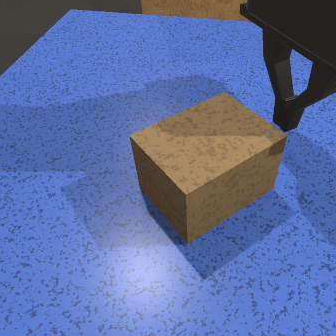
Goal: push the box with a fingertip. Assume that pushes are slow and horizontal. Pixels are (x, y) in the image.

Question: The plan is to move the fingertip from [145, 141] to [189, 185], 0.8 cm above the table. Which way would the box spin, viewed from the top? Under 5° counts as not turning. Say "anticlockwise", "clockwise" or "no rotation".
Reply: anticlockwise
